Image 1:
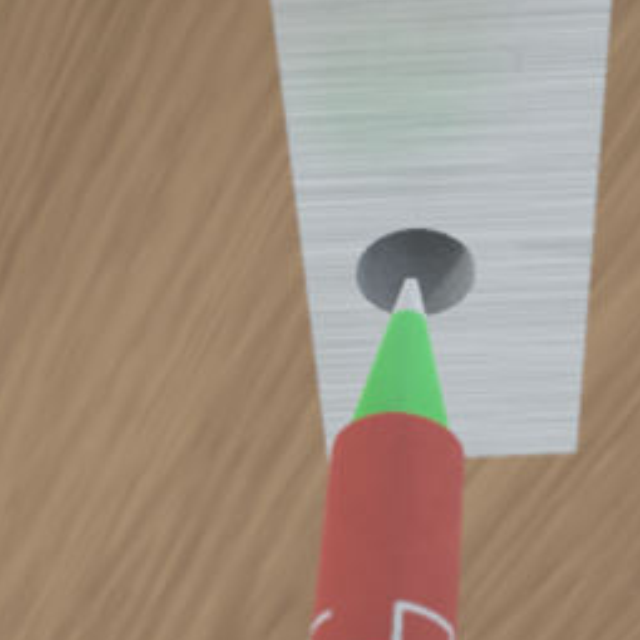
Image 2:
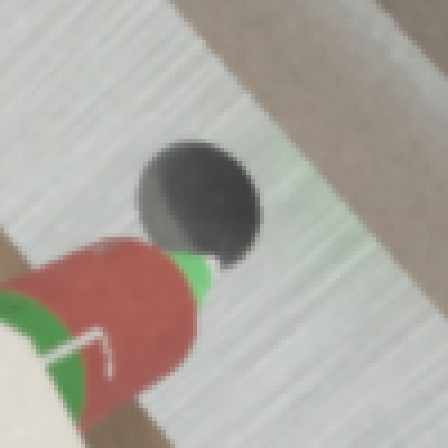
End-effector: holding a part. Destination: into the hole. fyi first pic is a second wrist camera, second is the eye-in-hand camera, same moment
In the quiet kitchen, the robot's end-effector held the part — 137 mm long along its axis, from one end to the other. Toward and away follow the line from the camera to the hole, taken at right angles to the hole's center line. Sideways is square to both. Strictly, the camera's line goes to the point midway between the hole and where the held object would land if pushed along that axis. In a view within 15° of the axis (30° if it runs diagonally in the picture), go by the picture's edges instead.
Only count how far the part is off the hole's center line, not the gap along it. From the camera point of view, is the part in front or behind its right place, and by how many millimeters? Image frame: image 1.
In front, 5 mm
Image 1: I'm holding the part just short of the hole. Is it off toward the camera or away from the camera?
It's off toward the camera.
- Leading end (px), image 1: (411, 282)
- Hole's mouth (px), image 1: (415, 274)
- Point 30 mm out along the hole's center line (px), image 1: (422, 498)
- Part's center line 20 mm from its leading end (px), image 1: (399, 434)
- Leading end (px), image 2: (212, 264)
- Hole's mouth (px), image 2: (197, 206)
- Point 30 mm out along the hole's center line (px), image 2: (65, 271)
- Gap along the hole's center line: 7 mm
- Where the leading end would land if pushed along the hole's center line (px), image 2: (239, 249)
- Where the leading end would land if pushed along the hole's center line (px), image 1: (409, 235)
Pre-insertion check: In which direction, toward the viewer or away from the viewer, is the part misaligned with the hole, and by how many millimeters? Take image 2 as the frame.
Toward the viewer, 2 mm
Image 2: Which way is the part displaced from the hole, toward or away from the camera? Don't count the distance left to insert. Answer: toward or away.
toward
